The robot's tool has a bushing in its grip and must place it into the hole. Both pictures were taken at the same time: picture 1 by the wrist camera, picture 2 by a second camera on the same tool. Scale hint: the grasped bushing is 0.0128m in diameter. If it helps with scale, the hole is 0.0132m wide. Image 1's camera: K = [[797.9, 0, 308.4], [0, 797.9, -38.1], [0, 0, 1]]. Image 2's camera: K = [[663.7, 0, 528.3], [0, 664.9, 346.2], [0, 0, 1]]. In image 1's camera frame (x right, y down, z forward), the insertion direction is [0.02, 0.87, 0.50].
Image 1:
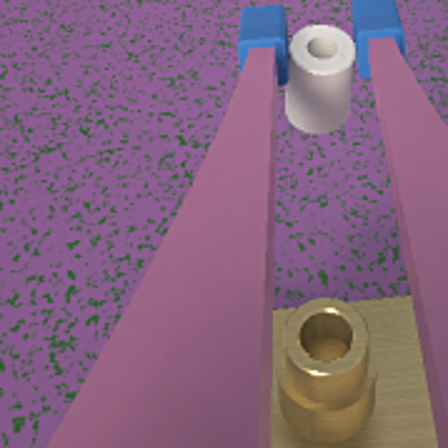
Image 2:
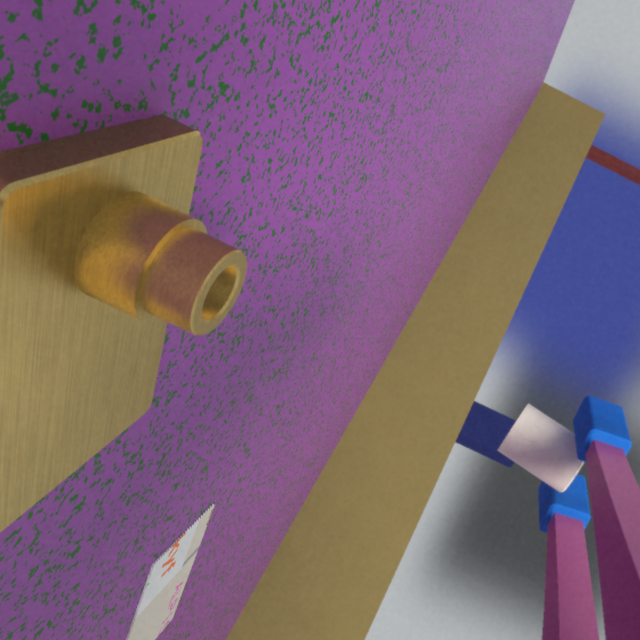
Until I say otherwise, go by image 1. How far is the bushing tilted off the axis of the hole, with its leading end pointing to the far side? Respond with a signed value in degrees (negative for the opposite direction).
10
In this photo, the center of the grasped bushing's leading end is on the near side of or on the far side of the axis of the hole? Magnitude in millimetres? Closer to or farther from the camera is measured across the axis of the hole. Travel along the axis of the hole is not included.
0.0 mm
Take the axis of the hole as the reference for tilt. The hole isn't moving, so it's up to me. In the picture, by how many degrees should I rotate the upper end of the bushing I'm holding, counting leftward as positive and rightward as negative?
4°
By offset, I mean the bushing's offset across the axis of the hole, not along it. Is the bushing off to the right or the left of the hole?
It's off to the left.
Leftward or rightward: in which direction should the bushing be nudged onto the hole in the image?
Rightward
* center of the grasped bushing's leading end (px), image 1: [317, 108]
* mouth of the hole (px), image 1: [326, 334]
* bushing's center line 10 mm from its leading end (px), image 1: [320, 74]
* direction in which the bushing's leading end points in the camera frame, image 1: [-0.05, 0.77, 0.64]
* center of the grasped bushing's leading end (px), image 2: [513, 426]
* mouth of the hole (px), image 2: [221, 293]
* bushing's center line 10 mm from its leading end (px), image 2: [549, 451]
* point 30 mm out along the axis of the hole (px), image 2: [345, 352]
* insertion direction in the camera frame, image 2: [-0.90, -0.43, -0.07]
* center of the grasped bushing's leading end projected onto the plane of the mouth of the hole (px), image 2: [222, 289]
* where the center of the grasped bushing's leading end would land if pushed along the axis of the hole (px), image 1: [321, 334]
